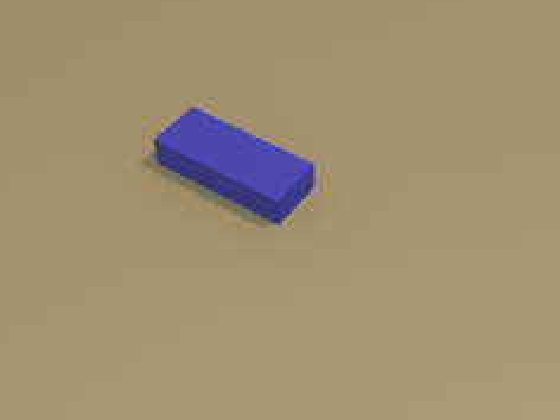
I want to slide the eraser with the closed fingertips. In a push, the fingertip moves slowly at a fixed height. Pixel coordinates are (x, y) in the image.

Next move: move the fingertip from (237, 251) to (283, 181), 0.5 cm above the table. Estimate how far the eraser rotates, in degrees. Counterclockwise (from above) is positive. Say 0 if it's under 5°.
28
